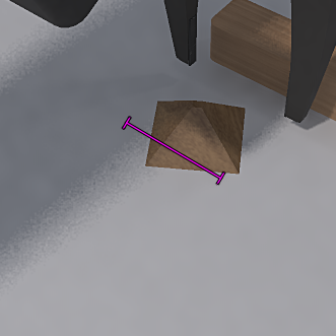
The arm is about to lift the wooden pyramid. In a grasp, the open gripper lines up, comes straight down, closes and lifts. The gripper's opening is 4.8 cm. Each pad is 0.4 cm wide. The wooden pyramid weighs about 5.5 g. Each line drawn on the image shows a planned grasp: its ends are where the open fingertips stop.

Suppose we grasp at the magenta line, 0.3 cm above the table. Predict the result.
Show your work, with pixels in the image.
Open fingertips: [126, 122] and [220, 178]
Way in: clear.
The fingers overlap it by 0.8 cm from their tips.
They meet a corner or a slope.
That's too steep for friction to hold.
Answer: It slips out of the fingers as they lift.
